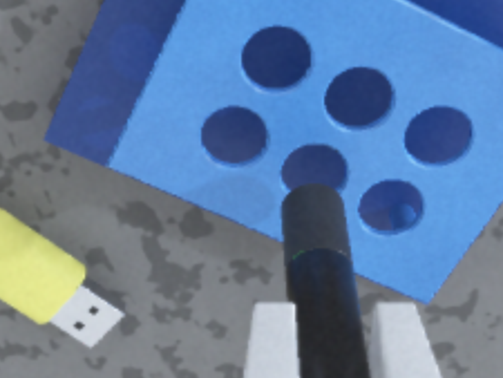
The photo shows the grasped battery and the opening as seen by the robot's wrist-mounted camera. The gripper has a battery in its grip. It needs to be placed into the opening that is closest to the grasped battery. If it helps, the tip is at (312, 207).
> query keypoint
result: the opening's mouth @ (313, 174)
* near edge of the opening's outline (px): (309, 145)
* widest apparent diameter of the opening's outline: 66 px
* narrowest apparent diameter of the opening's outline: 58 px
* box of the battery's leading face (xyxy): [281, 183, 342, 231]
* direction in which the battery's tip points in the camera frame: [-0.01, -0.64, 0.77]
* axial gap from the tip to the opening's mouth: 8.4 mm
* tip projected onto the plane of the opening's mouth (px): (308, 183)
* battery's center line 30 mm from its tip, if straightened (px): (326, 314)
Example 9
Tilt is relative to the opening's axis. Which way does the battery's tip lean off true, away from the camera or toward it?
Toward
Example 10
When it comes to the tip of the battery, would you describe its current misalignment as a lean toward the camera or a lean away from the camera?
Toward
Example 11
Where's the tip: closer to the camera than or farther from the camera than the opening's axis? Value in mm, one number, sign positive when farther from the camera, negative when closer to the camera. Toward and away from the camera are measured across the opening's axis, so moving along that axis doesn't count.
1.5
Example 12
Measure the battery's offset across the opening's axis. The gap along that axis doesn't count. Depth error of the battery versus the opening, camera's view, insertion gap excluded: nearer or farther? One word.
farther
